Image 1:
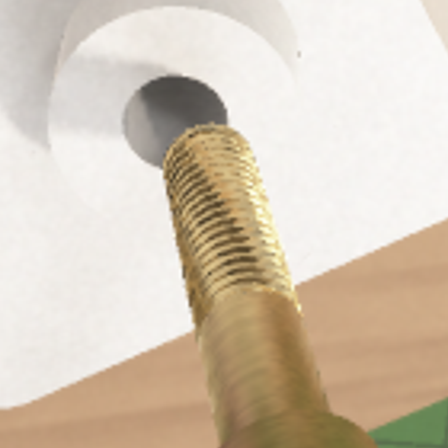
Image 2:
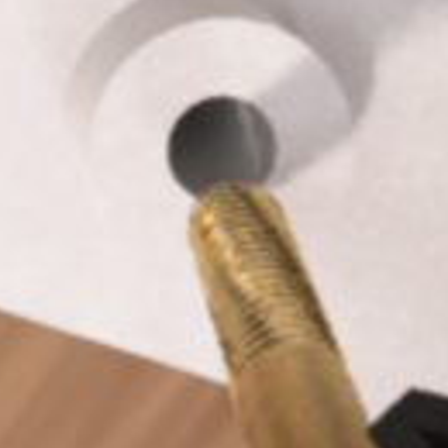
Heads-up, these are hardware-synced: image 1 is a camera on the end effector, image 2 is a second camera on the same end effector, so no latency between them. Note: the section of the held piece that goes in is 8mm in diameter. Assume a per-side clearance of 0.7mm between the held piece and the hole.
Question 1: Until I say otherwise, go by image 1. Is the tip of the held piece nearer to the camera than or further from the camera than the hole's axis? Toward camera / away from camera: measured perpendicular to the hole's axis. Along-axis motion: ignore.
Nearer
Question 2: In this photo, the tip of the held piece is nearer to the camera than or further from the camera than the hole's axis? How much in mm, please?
1.5 mm nearer
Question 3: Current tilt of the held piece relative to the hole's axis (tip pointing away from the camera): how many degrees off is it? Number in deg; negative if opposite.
1
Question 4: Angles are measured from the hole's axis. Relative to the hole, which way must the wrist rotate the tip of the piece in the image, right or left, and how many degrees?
Right, 9 degrees
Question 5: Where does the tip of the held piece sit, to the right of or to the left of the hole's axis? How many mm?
3.0 mm right
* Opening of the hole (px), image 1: x=175, y=123
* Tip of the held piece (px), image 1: x=208, y=163
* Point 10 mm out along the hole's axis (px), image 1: x=170, y=185
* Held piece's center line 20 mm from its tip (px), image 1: x=244, y=308
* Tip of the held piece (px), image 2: x=235, y=225
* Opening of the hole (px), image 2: x=221, y=149
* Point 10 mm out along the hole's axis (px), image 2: x=257, y=191
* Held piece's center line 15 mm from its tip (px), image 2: x=271, y=327
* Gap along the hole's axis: 8.9 mm
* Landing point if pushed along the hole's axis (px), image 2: x=205, y=186
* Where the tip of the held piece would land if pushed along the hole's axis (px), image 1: x=210, y=109
